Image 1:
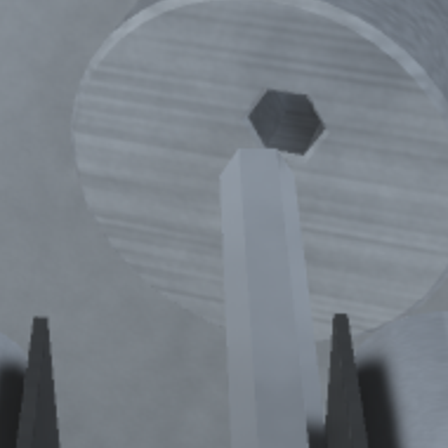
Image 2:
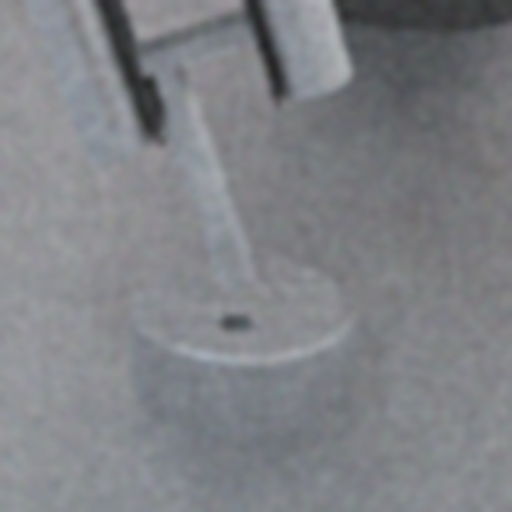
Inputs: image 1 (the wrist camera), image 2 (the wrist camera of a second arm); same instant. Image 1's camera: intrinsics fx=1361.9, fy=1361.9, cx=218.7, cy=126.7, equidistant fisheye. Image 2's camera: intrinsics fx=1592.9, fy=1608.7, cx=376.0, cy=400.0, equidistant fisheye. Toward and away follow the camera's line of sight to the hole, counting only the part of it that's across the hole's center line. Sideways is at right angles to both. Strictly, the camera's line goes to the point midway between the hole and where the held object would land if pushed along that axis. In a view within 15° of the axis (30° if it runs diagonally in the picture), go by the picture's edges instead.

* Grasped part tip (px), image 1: (256, 173)

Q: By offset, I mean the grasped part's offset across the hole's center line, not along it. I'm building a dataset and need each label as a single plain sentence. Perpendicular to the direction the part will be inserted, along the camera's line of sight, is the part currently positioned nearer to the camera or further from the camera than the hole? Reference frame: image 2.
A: It is positioned further from the camera.

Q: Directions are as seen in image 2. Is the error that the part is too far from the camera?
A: Yes

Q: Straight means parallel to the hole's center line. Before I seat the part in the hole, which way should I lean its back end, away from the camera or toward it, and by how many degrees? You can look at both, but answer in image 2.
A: Away from the camera, by 3 degrees.
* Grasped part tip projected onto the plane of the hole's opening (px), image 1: (277, 133)
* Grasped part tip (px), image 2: (239, 282)
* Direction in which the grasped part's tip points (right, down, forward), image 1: [-0.02, -0.52, 0.86]
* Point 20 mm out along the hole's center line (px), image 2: (237, 215)

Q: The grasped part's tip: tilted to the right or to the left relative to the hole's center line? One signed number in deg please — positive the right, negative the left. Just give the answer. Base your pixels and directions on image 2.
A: 18

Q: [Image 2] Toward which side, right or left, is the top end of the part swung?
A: left
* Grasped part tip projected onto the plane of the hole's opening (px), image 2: (239, 318)
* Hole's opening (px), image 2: (235, 321)
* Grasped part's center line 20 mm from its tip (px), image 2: (204, 181)
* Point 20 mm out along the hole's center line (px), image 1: (220, 249)
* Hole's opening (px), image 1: (284, 125)
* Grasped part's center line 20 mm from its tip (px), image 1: (268, 315)
